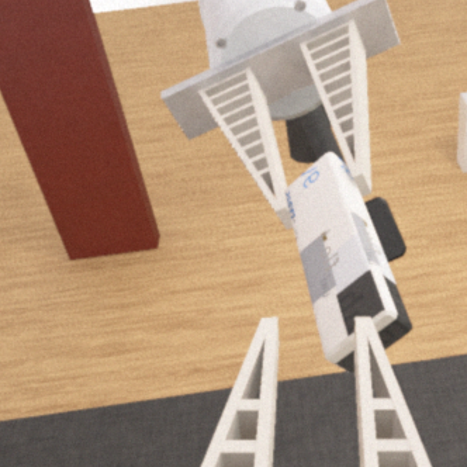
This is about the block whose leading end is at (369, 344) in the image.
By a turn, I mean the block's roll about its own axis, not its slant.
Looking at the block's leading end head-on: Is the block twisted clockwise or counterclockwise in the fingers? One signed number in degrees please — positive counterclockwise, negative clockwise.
21
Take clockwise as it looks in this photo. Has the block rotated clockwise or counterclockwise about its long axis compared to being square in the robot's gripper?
Counterclockwise
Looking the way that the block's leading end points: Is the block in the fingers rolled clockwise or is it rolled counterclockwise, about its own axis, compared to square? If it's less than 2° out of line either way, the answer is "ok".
Clockwise
